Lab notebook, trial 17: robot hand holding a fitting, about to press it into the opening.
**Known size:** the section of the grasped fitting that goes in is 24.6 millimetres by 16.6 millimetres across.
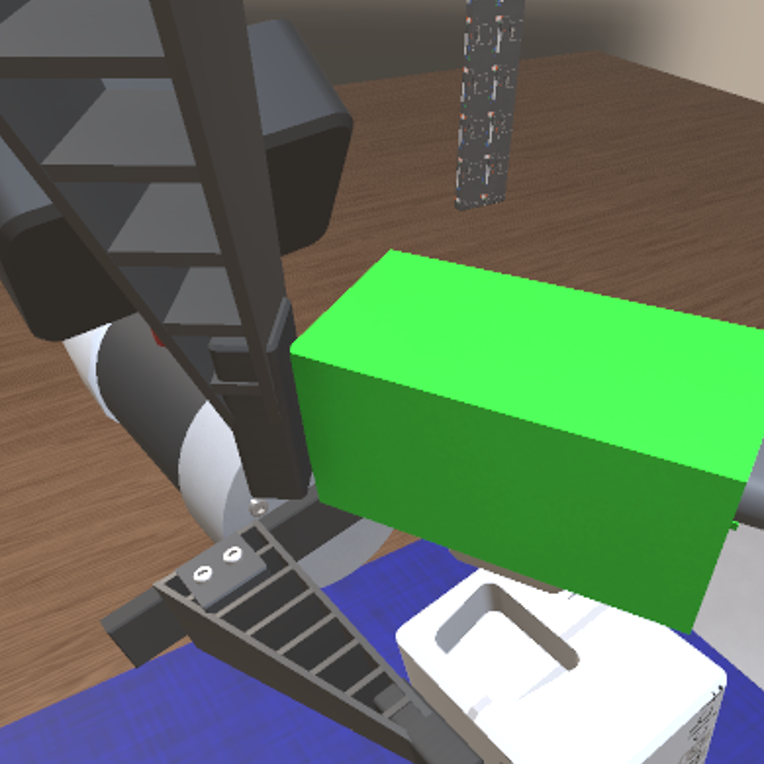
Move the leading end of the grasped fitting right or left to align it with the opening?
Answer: Left
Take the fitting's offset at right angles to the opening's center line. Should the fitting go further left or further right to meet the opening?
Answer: left
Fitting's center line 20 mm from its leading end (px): (529, 446)
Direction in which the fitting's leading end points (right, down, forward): [0.06, 0.65, 0.76]
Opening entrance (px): (500, 643)
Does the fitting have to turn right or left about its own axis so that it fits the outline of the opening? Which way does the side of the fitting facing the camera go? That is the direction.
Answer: Left
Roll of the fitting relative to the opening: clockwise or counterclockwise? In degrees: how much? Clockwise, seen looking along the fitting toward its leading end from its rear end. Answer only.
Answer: 24° counterclockwise
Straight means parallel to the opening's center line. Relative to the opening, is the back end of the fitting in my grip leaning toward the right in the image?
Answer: Yes
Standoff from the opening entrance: 24.0 mm
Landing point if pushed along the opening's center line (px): (530, 626)
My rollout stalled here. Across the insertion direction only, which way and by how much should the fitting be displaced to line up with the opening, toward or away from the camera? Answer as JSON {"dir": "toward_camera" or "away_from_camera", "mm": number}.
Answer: {"dir": "toward_camera", "mm": 3.1}
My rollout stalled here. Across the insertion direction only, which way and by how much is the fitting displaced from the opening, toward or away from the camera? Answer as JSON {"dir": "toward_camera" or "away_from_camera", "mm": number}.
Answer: {"dir": "away_from_camera", "mm": 3.1}
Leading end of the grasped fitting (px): (522, 541)
